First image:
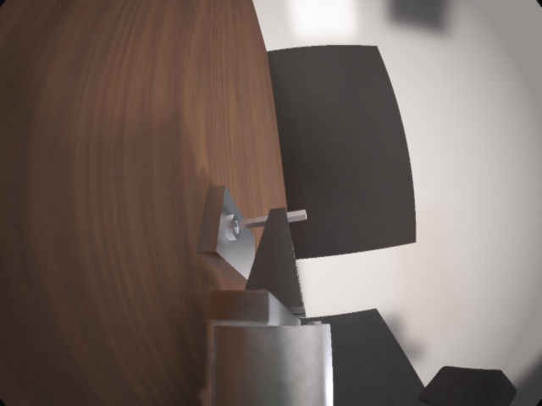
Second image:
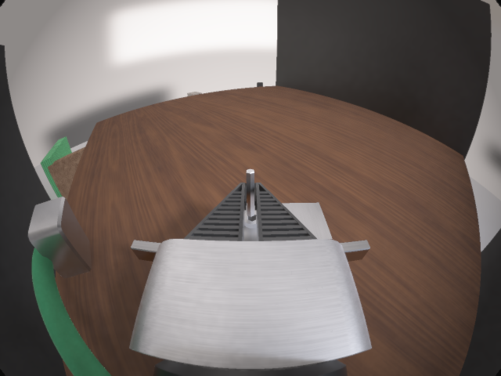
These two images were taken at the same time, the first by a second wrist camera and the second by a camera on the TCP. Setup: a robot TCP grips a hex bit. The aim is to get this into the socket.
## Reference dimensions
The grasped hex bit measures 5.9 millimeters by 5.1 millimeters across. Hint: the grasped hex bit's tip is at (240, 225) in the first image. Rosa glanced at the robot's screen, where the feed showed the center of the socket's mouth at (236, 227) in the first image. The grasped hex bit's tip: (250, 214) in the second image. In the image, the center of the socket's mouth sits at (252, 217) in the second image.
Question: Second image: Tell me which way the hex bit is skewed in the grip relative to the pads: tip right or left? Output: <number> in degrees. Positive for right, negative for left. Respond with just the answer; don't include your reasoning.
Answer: +0.5
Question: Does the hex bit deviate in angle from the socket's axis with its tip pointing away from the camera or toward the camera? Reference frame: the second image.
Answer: Toward
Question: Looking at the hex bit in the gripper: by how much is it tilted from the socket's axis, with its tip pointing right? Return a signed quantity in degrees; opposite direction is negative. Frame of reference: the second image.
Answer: +0.5
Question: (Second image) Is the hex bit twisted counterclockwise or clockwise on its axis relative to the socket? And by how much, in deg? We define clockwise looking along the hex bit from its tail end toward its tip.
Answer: Can't tell exactly from this view: somewhere between 9.0 degrees clockwise and 20.0 degrees counterclockwise. A closer look or another angle would help.
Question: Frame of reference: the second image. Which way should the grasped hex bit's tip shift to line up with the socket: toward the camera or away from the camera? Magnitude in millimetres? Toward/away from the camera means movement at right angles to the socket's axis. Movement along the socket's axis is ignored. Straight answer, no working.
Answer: 1 mm toward
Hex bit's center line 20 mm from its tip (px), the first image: (276, 219)
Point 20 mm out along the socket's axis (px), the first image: (272, 224)
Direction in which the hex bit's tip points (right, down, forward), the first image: [-0.98, 0.17, 0.11]
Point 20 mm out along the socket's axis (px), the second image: (252, 196)
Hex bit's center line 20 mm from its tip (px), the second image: (250, 191)
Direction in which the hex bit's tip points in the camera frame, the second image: [0.01, 0.84, 0.55]
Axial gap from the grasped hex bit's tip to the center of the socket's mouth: 2 mm
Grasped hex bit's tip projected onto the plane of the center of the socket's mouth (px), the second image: (250, 216)
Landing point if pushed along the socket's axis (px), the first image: (236, 225)
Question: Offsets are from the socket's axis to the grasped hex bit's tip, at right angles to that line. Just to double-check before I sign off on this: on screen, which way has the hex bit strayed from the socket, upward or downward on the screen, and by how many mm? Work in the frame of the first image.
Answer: Upward, 1 mm
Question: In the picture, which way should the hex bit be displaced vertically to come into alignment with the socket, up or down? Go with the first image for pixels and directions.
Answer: Down
